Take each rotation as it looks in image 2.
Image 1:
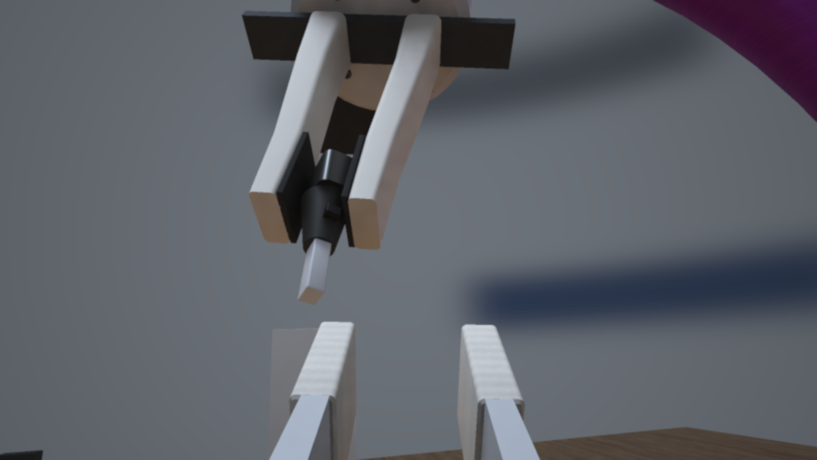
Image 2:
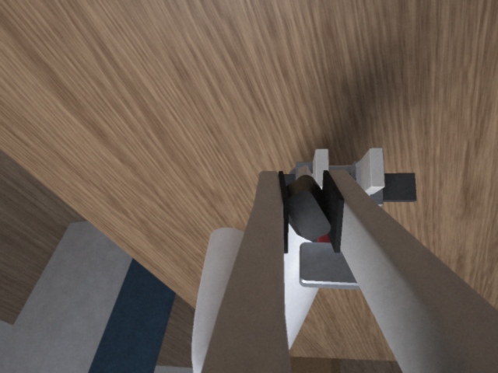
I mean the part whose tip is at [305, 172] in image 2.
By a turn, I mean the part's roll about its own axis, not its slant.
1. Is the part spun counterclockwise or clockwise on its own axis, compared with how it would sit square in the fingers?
counterclockwise
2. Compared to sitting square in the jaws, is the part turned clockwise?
no
